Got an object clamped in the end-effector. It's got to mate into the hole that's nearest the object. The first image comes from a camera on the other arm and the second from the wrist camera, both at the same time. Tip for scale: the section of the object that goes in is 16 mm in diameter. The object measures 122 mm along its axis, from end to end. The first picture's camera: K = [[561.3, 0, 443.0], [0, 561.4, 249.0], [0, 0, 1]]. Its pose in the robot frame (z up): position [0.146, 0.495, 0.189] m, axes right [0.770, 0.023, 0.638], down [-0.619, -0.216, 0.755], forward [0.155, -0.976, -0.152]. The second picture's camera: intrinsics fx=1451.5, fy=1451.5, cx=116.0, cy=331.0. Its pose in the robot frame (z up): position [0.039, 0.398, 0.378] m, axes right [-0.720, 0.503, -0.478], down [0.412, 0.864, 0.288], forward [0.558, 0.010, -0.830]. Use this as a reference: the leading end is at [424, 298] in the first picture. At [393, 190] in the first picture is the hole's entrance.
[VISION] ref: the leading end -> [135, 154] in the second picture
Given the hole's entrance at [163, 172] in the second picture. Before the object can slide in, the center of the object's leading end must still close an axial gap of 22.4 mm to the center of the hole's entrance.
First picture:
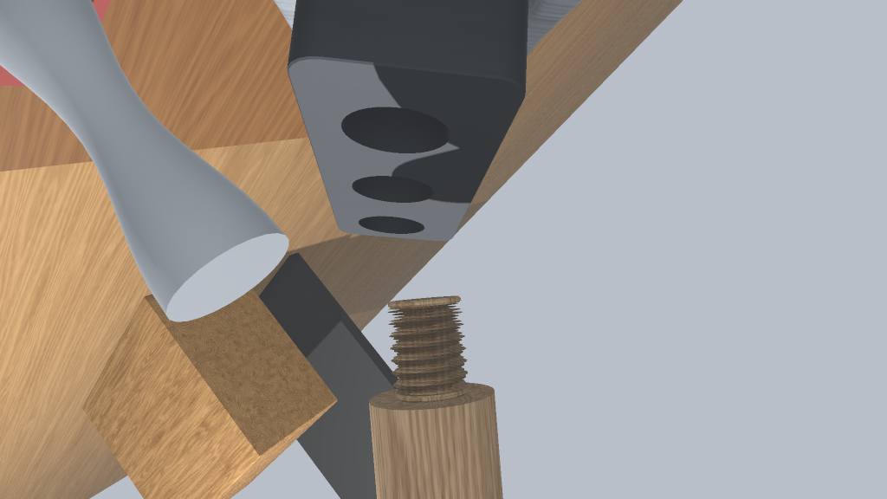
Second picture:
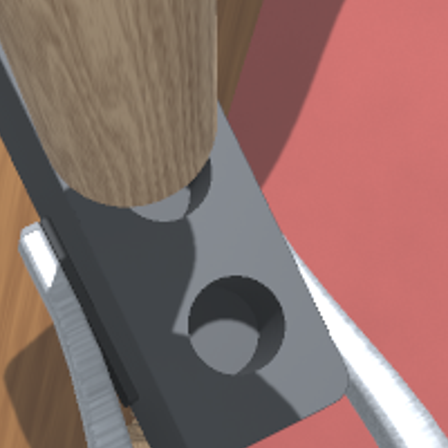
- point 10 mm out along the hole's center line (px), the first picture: [389, 235]
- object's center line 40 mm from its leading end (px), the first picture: [439, 493]
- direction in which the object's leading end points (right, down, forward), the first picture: [-0.08, -0.99, 0.06]
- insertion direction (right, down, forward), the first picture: [0.06, -0.97, 0.22]
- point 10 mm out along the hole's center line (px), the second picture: [173, 161]
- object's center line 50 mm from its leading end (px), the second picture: [114, 53]
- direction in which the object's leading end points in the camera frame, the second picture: [0.06, 0.13, 0.99]
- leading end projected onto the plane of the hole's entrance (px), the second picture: [115, 179]
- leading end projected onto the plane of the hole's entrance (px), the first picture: [431, 197]
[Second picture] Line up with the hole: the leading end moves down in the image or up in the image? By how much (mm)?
up, 1.5 mm
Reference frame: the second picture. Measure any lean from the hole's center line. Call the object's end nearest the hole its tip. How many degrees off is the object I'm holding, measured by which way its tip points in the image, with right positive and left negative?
11.9°
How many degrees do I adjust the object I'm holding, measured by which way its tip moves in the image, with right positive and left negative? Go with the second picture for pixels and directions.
-11.9°
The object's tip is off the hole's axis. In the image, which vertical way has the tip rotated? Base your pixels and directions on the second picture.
Down
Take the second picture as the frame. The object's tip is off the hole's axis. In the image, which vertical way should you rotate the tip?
Up
